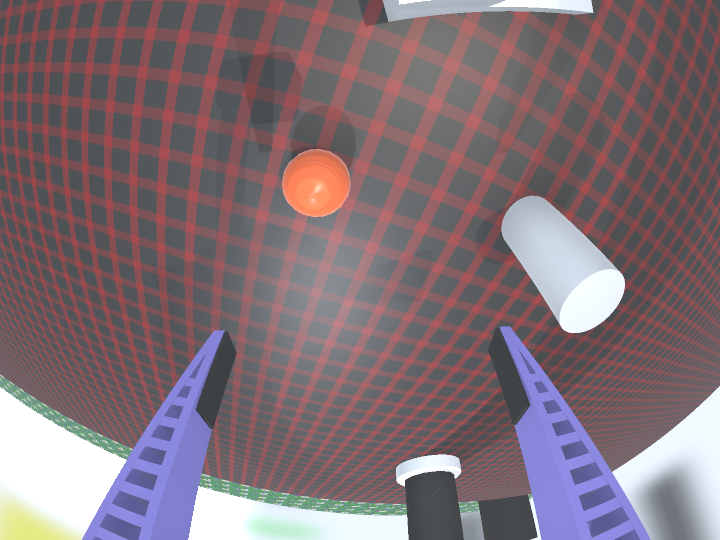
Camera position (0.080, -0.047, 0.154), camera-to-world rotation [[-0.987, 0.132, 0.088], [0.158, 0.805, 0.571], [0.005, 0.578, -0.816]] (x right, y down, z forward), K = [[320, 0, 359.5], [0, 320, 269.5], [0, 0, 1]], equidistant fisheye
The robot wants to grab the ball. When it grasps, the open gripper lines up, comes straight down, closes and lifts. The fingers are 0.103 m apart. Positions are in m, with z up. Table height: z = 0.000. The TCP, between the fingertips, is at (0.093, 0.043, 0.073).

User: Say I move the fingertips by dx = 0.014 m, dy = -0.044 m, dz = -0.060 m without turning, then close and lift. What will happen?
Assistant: It's held firmly, and lifts cleanly.

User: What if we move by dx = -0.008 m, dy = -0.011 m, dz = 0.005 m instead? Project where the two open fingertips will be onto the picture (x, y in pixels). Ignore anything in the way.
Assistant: (236, 330) and (519, 324)

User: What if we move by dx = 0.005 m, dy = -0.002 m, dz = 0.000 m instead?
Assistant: (218, 338) and (479, 336)

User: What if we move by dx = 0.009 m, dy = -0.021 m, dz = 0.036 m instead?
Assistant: (152, 383) and (508, 389)

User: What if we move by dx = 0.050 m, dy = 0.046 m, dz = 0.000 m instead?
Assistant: (191, 401) and (380, 412)
